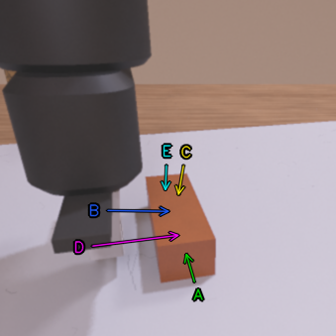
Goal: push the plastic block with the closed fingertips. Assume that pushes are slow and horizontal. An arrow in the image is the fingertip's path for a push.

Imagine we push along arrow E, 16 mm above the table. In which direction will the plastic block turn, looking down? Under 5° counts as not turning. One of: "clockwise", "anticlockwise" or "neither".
neither
